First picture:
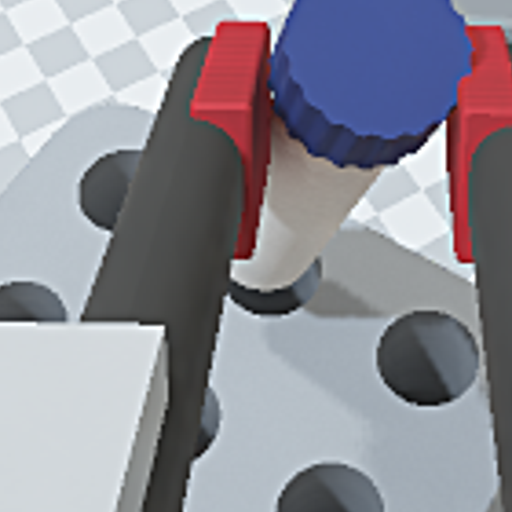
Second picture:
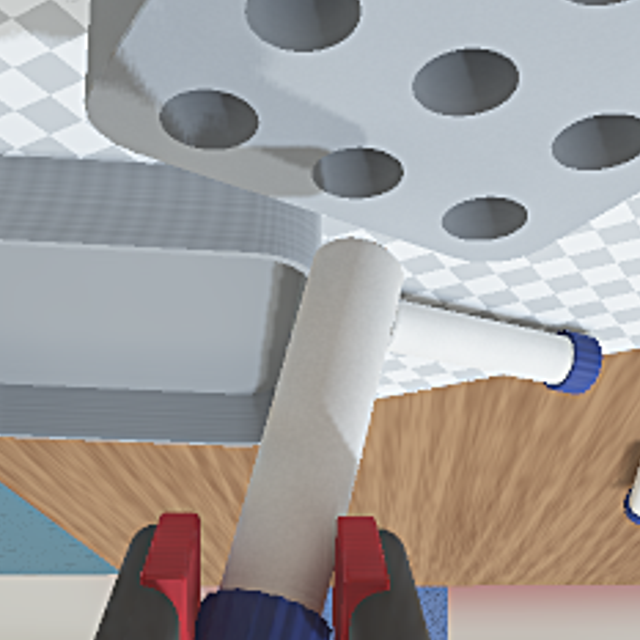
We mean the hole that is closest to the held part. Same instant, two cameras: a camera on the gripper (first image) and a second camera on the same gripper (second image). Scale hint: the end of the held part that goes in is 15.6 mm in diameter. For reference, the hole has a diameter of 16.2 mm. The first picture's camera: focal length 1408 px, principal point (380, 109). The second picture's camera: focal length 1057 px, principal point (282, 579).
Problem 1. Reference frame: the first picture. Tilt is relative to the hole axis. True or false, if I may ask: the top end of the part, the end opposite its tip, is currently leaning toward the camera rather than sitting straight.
True

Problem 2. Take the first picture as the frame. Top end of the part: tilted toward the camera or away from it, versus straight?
Toward

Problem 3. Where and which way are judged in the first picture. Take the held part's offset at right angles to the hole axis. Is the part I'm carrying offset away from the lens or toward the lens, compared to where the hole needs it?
It's offset toward the lens.

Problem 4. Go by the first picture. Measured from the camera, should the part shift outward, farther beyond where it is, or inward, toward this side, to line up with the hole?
Outward

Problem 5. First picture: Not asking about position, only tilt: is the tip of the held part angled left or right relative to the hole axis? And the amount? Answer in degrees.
Left, 11°
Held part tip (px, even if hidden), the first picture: (263, 240)
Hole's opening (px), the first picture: (272, 270)
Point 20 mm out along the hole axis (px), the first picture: (265, 211)
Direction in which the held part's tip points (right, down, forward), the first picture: [-0.23, 0.34, 0.91]
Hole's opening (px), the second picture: (357, 174)
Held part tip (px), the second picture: (359, 266)
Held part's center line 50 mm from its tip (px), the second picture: (290, 525)
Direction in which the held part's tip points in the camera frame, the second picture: [0.23, -0.90, 0.38]
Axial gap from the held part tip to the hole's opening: 20 mm
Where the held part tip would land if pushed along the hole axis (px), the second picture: (359, 158)
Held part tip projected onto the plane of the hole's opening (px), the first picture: (270, 298)

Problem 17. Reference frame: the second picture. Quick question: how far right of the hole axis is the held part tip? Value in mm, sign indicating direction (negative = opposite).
0
